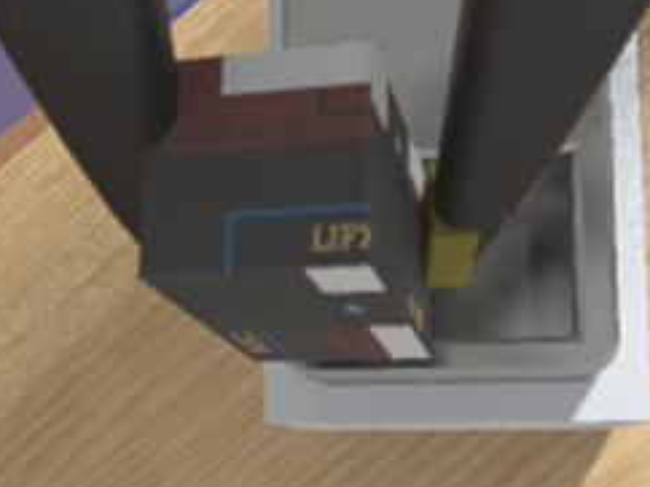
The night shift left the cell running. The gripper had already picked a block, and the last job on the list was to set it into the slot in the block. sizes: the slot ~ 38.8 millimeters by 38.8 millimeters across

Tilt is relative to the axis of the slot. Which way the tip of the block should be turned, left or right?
It should be turned to the left.
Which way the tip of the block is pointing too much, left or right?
It points too much to the right.
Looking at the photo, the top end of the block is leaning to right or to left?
left
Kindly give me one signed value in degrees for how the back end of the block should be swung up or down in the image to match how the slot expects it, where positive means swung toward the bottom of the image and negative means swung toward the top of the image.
+7°
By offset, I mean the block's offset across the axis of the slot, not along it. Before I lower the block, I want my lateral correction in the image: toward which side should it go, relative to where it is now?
The right.
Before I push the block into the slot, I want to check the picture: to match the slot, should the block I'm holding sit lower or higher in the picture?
higher
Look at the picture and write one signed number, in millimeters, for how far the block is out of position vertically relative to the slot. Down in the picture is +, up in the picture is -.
+9.8 mm
